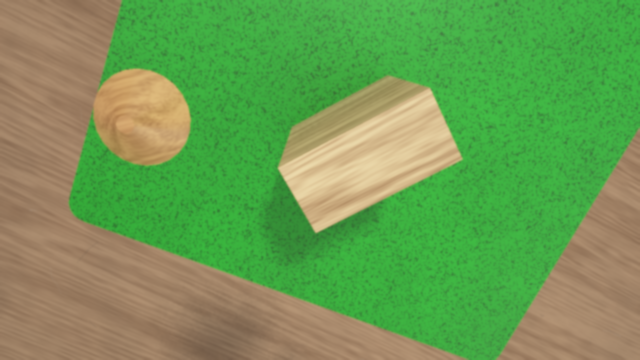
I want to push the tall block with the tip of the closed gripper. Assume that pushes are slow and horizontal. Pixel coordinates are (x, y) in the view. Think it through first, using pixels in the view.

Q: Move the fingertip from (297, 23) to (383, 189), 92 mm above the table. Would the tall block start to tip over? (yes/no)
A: Center of mass: (358, 139)
The push is 92 mm up, and the edge of the base is 16 mm past the center of mass.
Tipping takes table friction over about 0.2, and most tables have more.
Answer: yes
